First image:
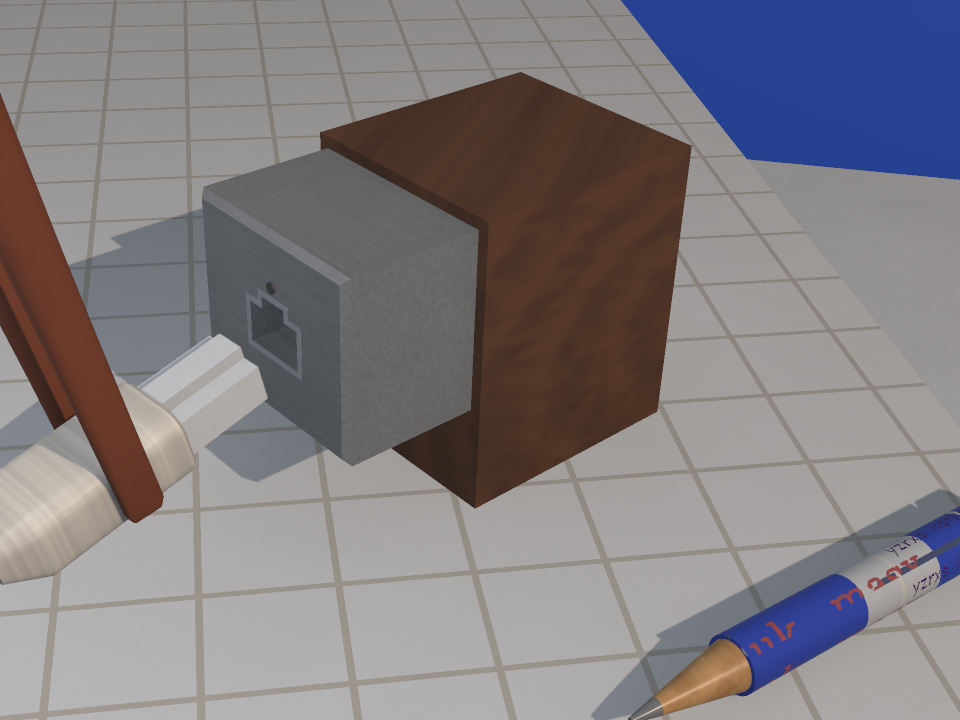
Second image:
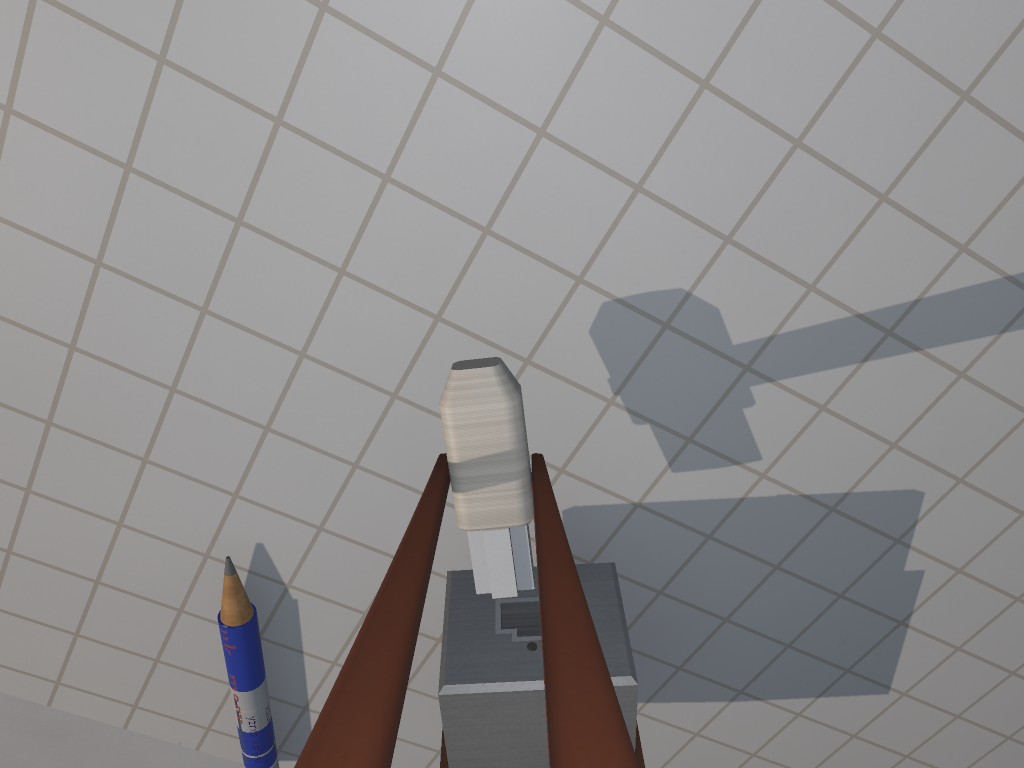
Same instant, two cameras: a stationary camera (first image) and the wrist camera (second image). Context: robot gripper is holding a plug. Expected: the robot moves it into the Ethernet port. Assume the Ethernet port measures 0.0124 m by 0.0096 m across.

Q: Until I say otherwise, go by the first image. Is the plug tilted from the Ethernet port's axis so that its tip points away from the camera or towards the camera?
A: towards
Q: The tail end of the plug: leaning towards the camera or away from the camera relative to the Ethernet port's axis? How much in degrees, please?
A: 6° away
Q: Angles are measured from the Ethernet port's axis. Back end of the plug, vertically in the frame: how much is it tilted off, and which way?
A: 13°, down
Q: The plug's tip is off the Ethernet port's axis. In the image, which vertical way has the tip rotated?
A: Up
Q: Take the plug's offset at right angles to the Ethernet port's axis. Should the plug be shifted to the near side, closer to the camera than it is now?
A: No
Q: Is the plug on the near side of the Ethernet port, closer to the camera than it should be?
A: Yes
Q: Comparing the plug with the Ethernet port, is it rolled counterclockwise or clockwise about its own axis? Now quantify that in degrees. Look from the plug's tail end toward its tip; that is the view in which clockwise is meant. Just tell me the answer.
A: 1° clockwise
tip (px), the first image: (239, 366)
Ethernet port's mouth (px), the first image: (273, 336)
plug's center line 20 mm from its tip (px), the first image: (133, 443)
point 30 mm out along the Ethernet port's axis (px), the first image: (103, 403)
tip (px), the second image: (506, 583)
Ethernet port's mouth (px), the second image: (530, 614)
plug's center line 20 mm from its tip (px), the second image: (493, 493)
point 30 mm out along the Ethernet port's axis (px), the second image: (524, 501)
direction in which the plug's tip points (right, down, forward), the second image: [0.12, 0.95, 0.28]
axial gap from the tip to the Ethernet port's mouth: 10 mm
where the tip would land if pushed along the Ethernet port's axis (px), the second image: (508, 617)
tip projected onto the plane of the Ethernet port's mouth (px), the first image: (291, 345)
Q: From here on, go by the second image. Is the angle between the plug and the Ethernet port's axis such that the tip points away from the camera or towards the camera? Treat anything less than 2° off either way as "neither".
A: towards
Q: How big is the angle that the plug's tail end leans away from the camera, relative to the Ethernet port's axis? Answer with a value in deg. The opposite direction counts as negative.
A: +14
